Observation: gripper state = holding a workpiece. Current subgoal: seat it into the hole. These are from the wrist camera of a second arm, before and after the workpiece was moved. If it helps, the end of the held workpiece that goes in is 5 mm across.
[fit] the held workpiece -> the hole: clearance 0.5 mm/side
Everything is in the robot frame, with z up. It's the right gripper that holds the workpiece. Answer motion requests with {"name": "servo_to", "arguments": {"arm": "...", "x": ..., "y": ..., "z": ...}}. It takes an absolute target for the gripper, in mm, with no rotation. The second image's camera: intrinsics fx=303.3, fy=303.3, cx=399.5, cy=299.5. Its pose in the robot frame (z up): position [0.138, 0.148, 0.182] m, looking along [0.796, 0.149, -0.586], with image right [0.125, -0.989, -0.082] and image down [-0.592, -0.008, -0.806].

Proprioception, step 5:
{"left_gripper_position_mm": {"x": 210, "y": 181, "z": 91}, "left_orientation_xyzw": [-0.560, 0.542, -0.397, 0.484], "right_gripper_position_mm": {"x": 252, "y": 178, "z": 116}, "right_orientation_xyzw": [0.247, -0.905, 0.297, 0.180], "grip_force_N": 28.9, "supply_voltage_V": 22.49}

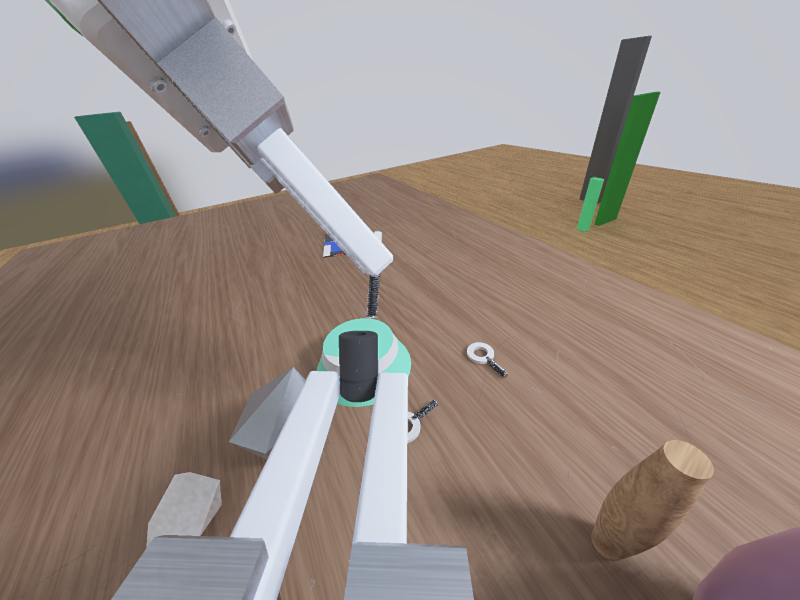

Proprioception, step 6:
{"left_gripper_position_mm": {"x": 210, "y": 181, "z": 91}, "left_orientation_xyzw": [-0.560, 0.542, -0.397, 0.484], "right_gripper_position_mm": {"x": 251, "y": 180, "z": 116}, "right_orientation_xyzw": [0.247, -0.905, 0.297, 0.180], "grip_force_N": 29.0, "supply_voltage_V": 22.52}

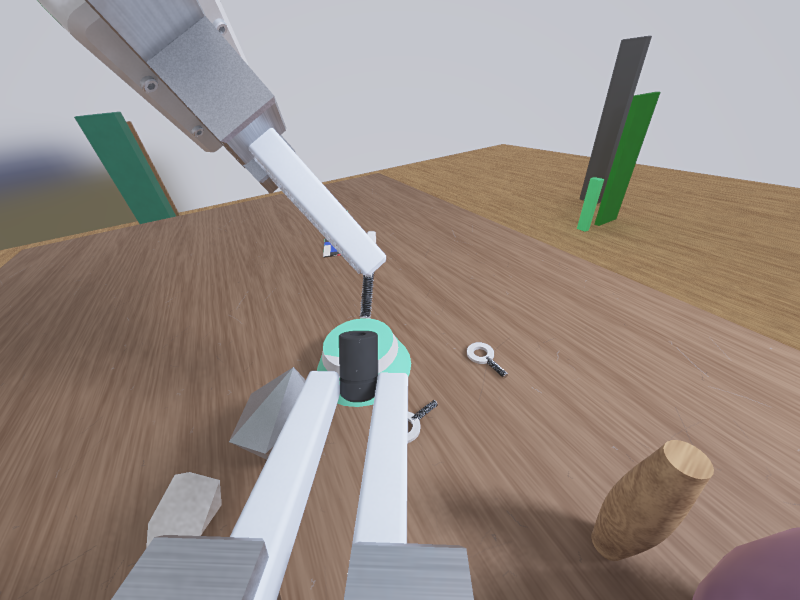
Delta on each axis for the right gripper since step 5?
{"x": -1, "y": 2, "z": 0}

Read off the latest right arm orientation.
[0.247, -0.905, 0.297, 0.180]
